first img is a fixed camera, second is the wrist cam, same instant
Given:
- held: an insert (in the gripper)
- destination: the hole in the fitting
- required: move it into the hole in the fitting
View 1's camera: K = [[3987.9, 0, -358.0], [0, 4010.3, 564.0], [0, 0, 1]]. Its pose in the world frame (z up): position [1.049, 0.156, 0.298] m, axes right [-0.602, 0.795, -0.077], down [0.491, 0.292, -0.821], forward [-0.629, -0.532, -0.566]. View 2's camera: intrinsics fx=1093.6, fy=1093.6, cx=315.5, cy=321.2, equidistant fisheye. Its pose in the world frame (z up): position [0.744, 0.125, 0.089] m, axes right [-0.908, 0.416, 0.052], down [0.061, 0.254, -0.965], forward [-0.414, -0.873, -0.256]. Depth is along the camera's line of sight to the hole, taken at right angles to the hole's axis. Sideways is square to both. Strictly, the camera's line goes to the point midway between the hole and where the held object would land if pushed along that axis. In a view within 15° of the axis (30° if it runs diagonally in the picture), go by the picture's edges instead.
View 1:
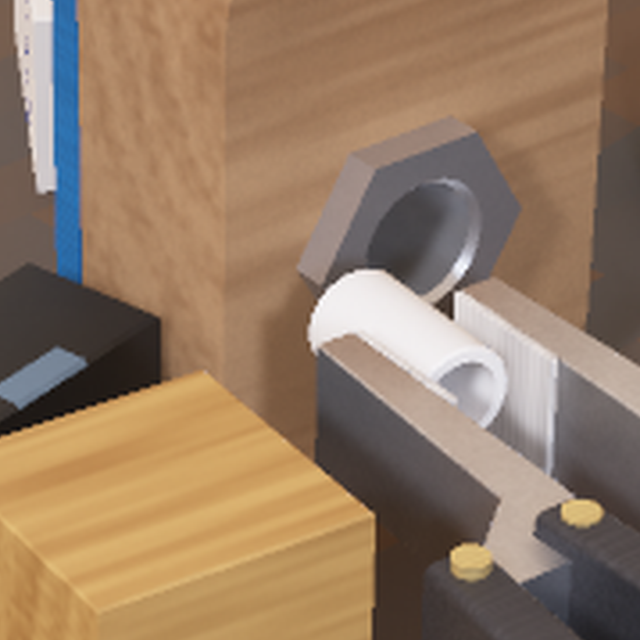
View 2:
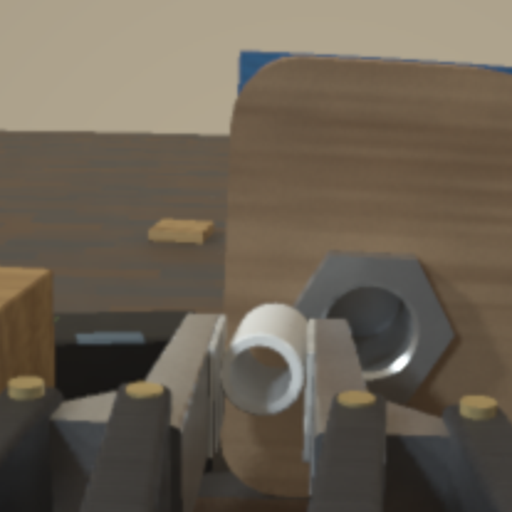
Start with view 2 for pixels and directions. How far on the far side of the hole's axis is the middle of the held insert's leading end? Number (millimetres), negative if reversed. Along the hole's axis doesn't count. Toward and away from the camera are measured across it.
-2

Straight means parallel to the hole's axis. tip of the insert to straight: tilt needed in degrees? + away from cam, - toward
-3°

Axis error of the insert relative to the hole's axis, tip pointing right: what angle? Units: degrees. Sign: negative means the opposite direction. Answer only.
5

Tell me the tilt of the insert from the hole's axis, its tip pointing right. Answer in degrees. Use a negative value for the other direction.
5

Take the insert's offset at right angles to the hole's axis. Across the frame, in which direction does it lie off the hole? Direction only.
left

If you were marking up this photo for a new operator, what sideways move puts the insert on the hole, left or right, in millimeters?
Right, 17 mm
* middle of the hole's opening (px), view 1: [422, 246]
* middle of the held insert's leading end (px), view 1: [356, 319]
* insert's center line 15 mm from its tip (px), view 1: [424, 371]
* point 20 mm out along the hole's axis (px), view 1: [526, 313]
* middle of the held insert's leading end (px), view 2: [275, 340]
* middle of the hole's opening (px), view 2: [369, 331]
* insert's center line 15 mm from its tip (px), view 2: [266, 362]
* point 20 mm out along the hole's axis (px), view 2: [377, 363]
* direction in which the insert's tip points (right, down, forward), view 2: [0.07, -0.22, 0.97]
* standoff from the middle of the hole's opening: 9 mm
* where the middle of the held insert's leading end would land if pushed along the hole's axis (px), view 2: [276, 328]
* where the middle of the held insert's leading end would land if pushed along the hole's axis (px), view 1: [313, 290]
